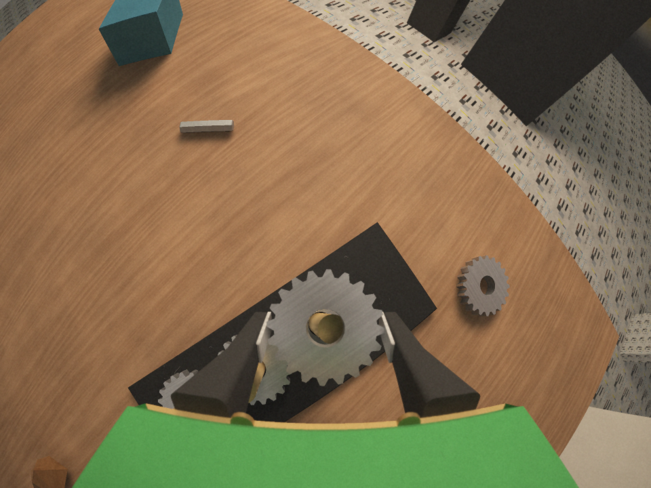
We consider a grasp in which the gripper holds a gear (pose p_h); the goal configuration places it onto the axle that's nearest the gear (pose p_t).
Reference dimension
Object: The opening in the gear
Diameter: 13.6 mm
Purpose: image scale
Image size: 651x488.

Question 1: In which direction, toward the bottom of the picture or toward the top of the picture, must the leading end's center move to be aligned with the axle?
down
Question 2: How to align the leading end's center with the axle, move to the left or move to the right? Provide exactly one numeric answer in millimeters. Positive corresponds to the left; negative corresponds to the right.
-4
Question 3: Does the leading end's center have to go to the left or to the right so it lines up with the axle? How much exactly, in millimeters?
right, 4 mm
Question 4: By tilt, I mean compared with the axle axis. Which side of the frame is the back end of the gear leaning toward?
Left
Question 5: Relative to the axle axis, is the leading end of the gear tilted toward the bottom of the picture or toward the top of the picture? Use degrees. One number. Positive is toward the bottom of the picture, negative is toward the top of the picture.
0
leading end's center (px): (325, 326)
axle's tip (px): (332, 329)
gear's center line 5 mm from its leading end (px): (325, 327)
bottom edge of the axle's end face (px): (332, 344)
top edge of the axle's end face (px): (332, 314)
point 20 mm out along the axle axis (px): (341, 333)
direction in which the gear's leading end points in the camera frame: [0.00, 0.22, 0.98]
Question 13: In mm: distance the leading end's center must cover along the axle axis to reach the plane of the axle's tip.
Can't tell exactly when looking along the axis: roughly 0 to 12 mm. A side view would help.
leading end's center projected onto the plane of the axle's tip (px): (323, 326)
